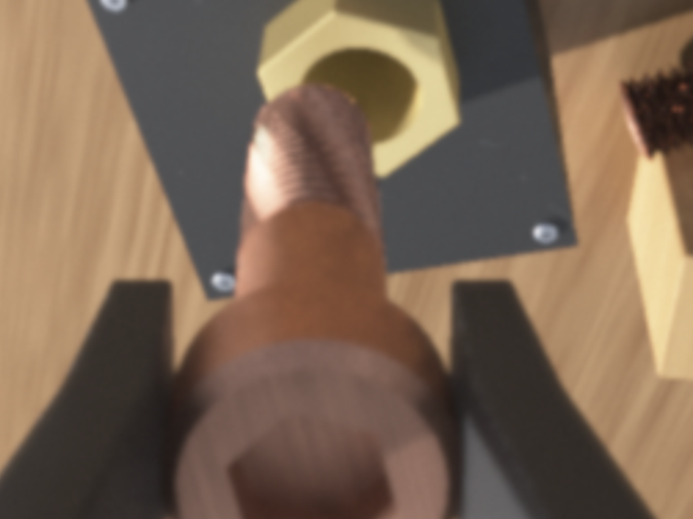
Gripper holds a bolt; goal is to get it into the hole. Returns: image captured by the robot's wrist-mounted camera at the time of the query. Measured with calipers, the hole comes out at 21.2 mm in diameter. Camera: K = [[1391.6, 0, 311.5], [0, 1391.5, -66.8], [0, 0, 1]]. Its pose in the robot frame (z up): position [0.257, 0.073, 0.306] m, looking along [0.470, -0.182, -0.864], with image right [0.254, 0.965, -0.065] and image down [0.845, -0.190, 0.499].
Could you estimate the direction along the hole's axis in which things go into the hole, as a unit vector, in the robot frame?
[0.00, 0.00, -1.00]

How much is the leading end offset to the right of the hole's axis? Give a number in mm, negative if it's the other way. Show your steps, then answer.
Leading end at (311, 137), hole at (359, 97)
Gap along the axis ≈ 11.1 mm
Pushed straight in, it lands at (316, 96)
Its miss has a component of 43.5 px to the left
Scale that way ≈ 5.83 px/mm
Offset = 43.5 / 5.83 = 7.5 mm
So: -7.5

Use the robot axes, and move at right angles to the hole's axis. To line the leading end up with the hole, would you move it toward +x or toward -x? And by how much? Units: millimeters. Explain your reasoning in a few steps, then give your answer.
Move to the right ≈ 7.4 mm, along [0.31, 0.95, 0.00]
Move away from the viewer ≈ -0.6 mm, along [0.95, -0.31, 0.00]
x: 7.4 × 0.31 + -0.6 × 0.95 = 1.7 mm
So: 1.7 mm +x

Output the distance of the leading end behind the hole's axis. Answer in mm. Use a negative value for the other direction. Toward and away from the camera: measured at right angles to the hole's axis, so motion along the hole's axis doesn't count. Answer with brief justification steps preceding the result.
Leading end at (311, 137), hole at (359, 97)
Gap along the axis ≈ 11.1 mm
Pushed straight in, it lands at (316, 96)
Its miss has a component of 2.7 px away from the viewer
Scale that way ≈ 4.7 px/mm
Offset = 2.7 / 4.7 = 0.6 mm
So: 0.6

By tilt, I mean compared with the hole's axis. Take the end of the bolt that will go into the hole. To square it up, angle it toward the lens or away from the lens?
Toward the lens

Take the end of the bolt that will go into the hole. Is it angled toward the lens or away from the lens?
Away from the lens

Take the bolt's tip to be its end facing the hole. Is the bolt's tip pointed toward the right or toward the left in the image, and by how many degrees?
Toward the left, 3°
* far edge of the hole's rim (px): (355, 146)
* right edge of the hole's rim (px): (421, 102)
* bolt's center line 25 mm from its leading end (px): (311, 201)
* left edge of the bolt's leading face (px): (257, 133)
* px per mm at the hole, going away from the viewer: 4.7
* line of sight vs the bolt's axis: 22°
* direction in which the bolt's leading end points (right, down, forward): [0.00, -0.24, 0.97]
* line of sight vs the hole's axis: 37°
